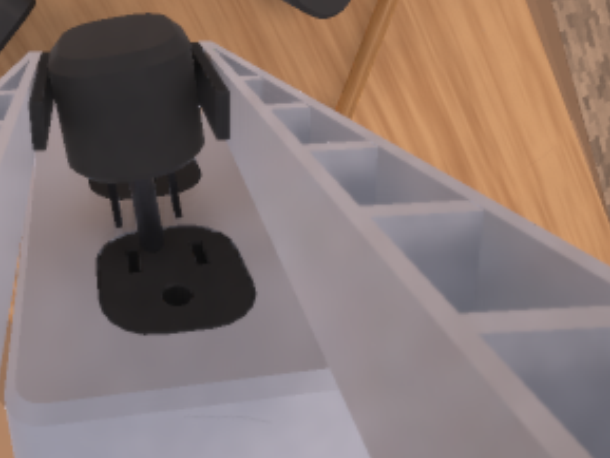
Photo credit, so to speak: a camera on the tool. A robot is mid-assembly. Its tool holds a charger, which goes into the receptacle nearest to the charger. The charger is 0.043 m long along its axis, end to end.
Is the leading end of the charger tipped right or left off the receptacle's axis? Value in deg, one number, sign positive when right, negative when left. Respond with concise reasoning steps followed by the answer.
Leading end at (150, 229)
30 mm back along its center line: (126, 95)
If it were straight, that would be at (137, 93)
The difference has a component of 11.4 px left
At about 5.14 px/mm, that's 11.4 / 5.14 = 2.2 mm
Its rear end leans asin(2.2 / 30) = 4° that way, so its leading end points right
Answer: 4
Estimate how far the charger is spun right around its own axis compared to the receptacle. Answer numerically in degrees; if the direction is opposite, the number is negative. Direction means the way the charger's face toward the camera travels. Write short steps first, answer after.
Across its leading end, its midline runs from (116, 234) to (184, 223)
Matched to the receptacle, that would run from (116, 235) to (184, 223)
So it's rolled about 2° left
Answer: -2
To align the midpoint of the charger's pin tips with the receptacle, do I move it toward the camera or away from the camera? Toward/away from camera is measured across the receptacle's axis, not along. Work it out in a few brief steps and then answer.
Leading end at (150, 229), receptacle at (171, 272)
Gap along the axis ≈ 0.6 mm
Pushed straight in, it lands at (150, 232)
Its miss has a component of 41.8 px away from the camera
Scale that way ≈ 3.11 px/mm
Offset = 41.8 / 3.11 = 13.4 mm
Answer: Toward
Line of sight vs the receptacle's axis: 53 degrees
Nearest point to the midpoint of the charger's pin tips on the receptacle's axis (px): (170, 269)
